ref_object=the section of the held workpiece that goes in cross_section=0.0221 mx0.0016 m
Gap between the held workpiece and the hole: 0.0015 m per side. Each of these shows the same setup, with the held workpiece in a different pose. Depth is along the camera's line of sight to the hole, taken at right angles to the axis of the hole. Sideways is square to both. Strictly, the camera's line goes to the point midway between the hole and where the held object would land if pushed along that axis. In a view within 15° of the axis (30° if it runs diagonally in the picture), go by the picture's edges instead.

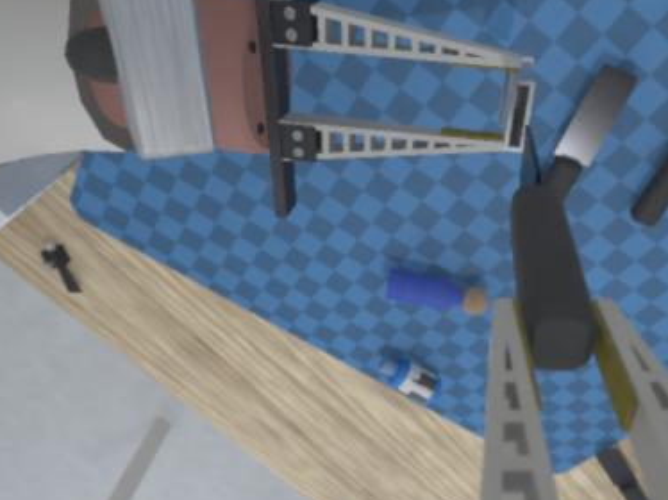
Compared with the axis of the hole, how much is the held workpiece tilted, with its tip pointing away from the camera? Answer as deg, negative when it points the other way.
2
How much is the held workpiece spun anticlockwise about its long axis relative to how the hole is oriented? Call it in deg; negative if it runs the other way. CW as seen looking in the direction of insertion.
3
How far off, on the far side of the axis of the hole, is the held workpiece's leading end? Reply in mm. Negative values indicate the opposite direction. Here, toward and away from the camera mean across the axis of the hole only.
6
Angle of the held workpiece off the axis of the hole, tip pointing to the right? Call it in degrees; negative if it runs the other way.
-1
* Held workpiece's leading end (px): [523, 149]
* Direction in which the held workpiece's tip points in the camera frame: [0.10, -0.54, 0.83]

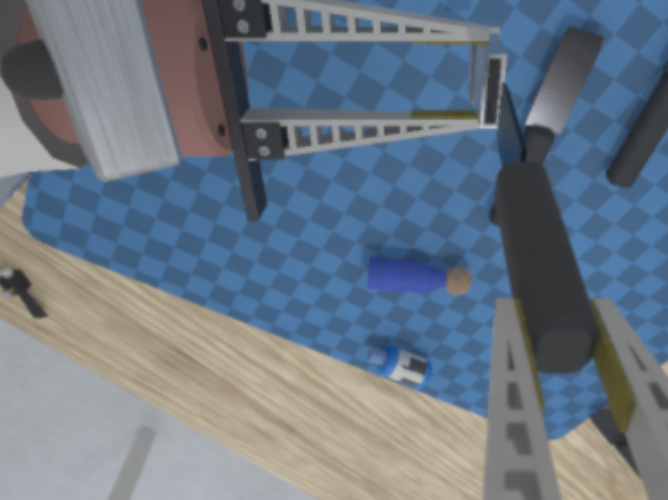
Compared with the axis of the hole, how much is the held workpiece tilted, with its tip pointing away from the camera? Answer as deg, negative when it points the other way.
-3
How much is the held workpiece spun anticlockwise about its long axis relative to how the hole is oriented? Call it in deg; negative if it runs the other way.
0
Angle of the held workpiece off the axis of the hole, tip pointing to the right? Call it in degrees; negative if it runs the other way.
2
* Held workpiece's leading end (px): [500, 108]
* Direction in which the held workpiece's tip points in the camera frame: [0.01, -0.66, 0.75]

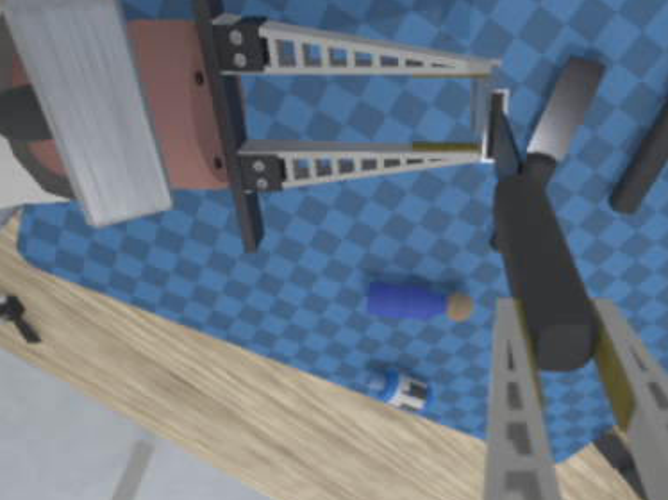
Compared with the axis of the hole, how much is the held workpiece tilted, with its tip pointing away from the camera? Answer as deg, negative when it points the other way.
0
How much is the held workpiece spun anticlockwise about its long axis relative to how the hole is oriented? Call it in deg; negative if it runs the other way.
0
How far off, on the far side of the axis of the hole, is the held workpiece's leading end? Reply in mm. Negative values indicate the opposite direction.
0
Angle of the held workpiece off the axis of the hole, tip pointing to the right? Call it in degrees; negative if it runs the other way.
0
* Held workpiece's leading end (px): [496, 131]
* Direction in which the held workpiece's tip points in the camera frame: [0.01, -0.60, 0.80]

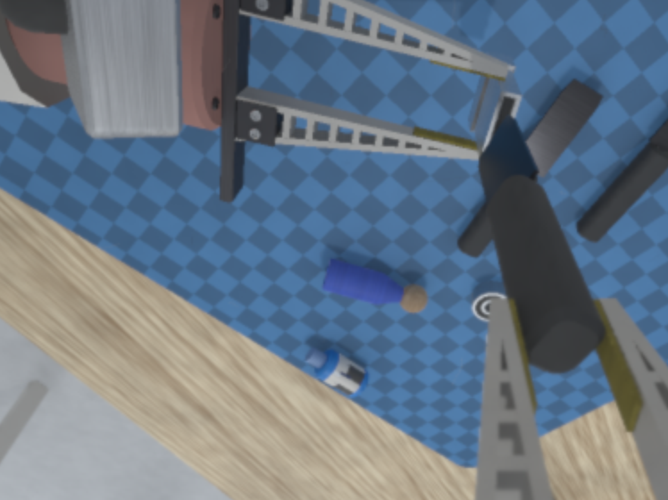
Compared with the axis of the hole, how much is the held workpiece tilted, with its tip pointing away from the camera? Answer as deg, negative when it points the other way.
1
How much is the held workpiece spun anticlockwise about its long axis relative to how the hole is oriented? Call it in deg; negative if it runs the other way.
-17
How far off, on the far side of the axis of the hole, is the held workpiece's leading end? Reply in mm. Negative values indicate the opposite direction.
-2
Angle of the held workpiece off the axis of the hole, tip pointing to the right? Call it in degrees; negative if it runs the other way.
-2
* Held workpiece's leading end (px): [494, 136]
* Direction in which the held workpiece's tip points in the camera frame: [0.00, -0.58, 0.81]

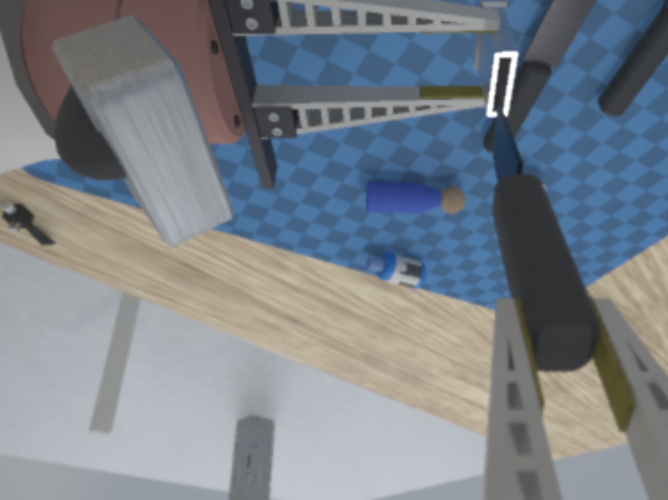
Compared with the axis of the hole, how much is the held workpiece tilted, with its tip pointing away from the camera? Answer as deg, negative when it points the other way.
18
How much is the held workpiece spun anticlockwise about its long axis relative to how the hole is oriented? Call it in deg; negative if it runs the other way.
0
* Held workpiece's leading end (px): [496, 131]
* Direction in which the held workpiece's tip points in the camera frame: [0.01, -0.60, 0.80]
